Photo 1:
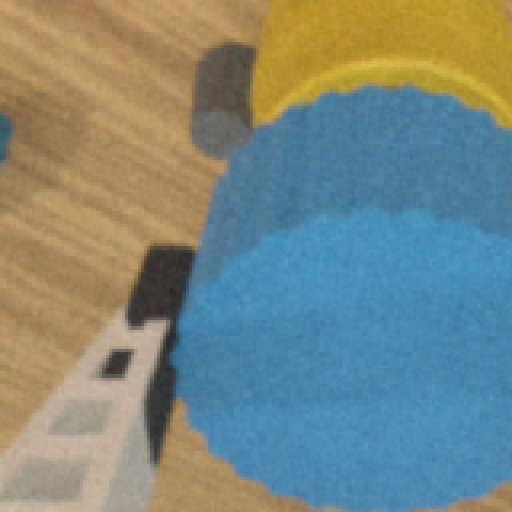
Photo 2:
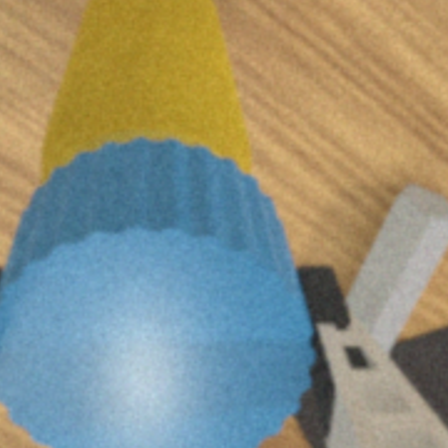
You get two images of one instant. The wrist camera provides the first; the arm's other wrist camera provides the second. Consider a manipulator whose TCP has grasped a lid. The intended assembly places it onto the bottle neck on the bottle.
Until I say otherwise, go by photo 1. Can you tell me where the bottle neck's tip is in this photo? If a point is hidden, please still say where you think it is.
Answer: [391, 186]

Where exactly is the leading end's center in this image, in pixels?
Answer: [382, 232]

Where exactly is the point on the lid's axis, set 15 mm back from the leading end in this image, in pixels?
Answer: [383, 312]

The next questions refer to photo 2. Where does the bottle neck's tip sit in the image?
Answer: [143, 229]

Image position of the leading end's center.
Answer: [150, 255]

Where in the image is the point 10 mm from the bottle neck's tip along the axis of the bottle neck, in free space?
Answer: [142, 263]

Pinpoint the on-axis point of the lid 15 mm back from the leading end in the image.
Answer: [149, 315]

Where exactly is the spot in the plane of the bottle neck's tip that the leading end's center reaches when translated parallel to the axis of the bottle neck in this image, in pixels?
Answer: [151, 225]

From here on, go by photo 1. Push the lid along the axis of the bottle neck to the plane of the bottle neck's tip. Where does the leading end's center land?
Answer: [381, 192]

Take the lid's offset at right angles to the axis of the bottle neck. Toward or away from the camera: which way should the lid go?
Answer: Toward the camera

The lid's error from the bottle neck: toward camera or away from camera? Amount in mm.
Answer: Away from camera, 0.9 mm.

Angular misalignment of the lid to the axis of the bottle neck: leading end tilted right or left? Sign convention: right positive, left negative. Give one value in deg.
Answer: 0
